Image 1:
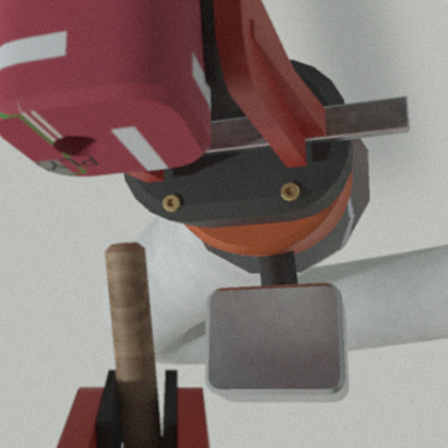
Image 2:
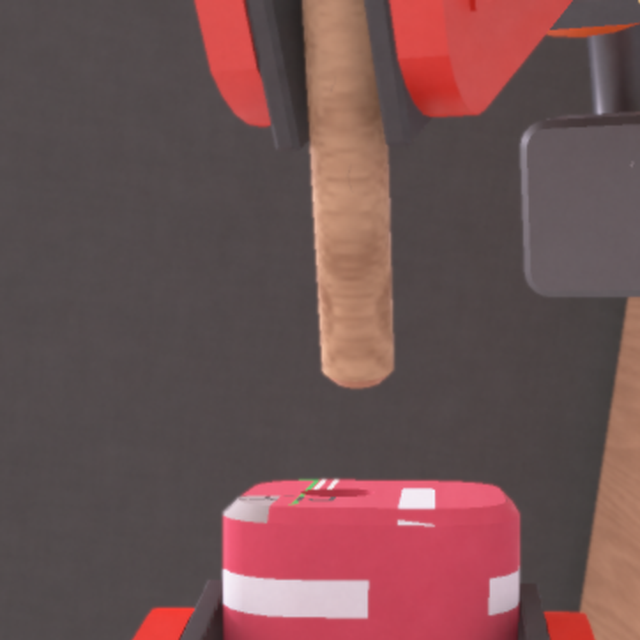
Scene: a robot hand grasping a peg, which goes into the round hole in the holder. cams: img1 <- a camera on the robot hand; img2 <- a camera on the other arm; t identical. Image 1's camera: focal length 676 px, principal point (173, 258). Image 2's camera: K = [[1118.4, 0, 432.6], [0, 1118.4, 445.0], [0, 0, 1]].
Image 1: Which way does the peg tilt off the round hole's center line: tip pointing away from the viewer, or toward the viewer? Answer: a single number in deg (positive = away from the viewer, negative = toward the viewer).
-19.9
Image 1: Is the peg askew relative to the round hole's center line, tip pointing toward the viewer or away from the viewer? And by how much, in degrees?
19.9° toward
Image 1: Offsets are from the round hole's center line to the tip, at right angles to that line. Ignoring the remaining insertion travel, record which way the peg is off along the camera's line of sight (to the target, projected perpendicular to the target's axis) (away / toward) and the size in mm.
Away, 10.0 mm
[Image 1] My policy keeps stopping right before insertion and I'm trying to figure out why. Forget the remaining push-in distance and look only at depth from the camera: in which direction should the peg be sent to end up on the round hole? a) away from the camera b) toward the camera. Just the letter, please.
b
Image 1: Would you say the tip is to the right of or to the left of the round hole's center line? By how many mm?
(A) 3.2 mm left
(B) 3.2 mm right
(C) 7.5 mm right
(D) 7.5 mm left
C
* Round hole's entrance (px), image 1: (79, 146)
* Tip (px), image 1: (124, 243)
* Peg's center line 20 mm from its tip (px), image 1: (135, 363)
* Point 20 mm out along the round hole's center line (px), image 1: (74, 275)
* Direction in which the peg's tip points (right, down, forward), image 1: [-0.08, -0.99, -0.11]
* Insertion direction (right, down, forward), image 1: [0.00, -0.97, 0.25]
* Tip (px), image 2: (358, 378)
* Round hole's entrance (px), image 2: (338, 492)
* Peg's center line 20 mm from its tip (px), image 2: (350, 165)
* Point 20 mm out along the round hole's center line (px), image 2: (338, 302)
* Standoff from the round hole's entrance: 12.2 mm
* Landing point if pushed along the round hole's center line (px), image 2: (357, 507)
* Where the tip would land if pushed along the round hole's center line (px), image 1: (125, 172)
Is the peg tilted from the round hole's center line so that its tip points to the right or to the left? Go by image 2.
Right
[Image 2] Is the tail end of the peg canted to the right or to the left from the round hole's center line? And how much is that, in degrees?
2.7° left
